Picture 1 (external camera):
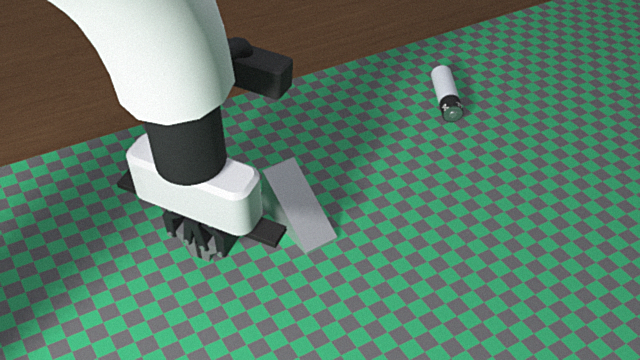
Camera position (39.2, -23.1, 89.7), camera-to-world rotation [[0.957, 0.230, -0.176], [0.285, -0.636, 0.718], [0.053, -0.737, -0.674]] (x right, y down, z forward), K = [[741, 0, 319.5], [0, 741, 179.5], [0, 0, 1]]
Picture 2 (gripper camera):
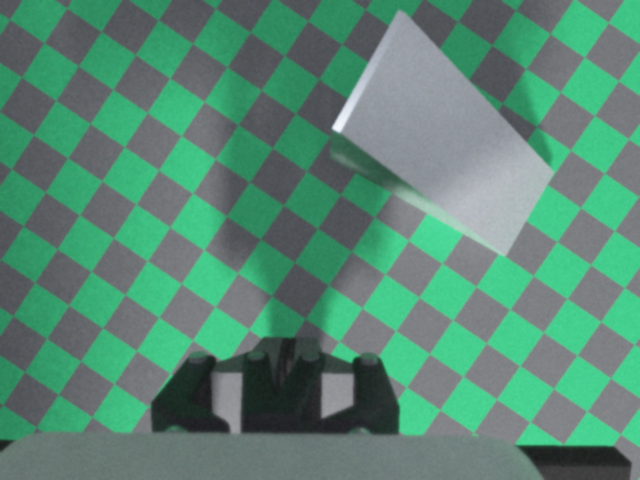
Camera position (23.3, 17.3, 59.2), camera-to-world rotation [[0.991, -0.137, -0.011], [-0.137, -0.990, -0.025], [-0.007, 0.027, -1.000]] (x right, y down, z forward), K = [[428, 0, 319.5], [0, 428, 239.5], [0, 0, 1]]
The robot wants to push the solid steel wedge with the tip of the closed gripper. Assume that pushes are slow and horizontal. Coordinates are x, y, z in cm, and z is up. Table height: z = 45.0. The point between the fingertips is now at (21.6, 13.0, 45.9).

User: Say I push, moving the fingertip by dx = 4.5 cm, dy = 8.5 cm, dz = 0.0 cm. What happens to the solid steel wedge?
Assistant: It slides, and turns clockwise by about 45° (seen from above).
